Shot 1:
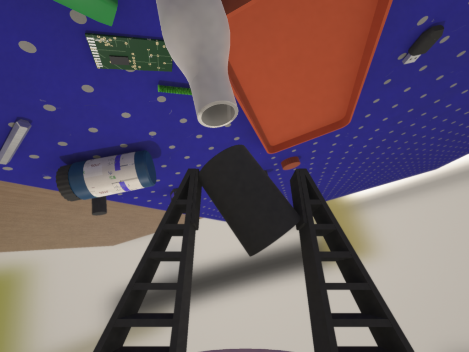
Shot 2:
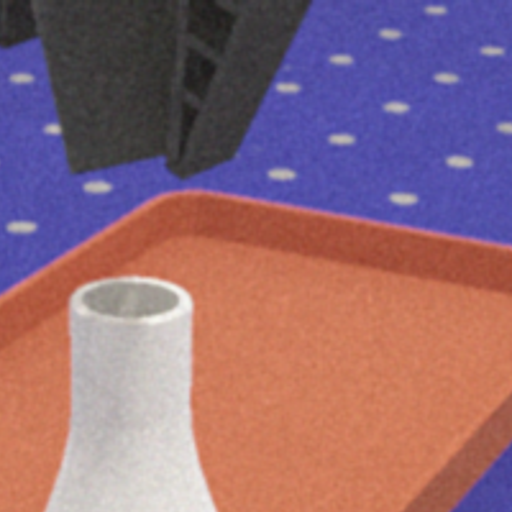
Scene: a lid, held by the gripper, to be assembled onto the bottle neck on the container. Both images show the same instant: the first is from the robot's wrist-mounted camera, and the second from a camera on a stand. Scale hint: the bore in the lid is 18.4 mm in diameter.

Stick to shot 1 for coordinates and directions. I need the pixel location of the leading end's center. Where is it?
[221, 163]
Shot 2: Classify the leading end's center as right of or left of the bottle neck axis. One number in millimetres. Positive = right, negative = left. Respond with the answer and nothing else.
2
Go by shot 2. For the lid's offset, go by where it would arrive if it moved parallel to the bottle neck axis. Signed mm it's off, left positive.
-2 mm
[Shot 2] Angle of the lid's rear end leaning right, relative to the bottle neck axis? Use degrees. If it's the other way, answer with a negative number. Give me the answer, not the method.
-12
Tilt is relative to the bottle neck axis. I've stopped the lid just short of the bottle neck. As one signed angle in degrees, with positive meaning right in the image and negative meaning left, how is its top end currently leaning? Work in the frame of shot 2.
-12°
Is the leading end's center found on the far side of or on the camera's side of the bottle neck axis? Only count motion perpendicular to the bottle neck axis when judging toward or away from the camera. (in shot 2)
camera's side
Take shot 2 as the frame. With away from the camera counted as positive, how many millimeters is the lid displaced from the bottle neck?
-2 mm
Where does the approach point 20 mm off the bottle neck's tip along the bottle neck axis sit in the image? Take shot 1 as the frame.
[230, 160]
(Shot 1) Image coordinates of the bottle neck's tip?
[218, 115]
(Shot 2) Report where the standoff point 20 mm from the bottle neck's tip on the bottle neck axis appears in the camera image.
[131, 157]
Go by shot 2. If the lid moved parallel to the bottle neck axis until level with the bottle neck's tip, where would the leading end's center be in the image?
[146, 305]
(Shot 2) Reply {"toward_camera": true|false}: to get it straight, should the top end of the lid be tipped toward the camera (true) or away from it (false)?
{"toward_camera": true}
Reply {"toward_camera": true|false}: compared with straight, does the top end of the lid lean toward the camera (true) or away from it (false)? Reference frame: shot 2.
{"toward_camera": false}
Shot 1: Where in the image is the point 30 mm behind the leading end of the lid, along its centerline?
[272, 232]
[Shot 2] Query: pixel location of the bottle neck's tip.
[131, 299]
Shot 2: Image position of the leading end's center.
[147, 158]
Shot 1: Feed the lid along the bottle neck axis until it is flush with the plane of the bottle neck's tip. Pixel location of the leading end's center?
[210, 117]
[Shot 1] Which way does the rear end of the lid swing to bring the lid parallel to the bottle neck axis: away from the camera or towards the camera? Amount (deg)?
towards, 3 degrees
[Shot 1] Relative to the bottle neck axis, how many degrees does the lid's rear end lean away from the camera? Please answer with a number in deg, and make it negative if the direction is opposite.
3
